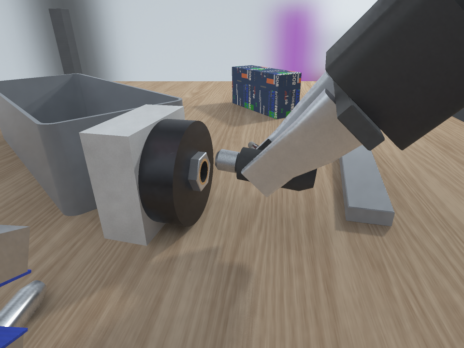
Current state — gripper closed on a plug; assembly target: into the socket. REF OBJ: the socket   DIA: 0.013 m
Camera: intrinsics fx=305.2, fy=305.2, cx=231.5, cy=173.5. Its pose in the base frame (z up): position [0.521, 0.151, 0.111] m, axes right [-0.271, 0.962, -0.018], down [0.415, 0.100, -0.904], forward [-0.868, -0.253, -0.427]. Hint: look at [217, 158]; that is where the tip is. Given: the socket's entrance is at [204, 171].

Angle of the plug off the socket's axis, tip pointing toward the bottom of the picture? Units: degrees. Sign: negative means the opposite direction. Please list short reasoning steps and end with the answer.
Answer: Tip at [217, 158]
50 mm back along its center line: [305, 174]
If it were straight, that would be at [306, 167]
The difference has a component of 7.8 px toward the bottom of the picture
At about 1.86 px/mm, that's 7.8 / 1.86 = 4.2 mm
Its back end leans asin(4.2 / 50) = 5° that way, so its tip points toward the top of the picture
Answer: -5
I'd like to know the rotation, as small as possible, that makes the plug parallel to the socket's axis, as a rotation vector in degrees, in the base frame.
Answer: [5, 0, 0]
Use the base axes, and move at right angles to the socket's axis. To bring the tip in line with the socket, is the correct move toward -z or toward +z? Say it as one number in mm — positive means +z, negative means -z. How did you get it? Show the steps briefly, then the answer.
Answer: Move toward the bottom of the picture ≈ 8.2 mm, along [0.42, 0.00, -0.91]
Move away from the viewer ≈ 3.5 mm, along [-0.91, 0.00, -0.42]
z: 8.2 × -0.91 + 3.5 × -0.42 = -8.9 mm
Answer: -8.9
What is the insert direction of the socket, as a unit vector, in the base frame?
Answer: [0.00, -1.00, 0.00]
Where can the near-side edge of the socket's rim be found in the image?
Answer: [200, 171]
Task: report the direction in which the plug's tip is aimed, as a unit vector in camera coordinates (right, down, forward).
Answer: [-0.96, -0.18, 0.21]
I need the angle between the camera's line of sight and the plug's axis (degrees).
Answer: 74 deg
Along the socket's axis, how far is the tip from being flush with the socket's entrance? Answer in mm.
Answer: 8.5 mm
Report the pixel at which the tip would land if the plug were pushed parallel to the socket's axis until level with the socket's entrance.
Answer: [203, 157]
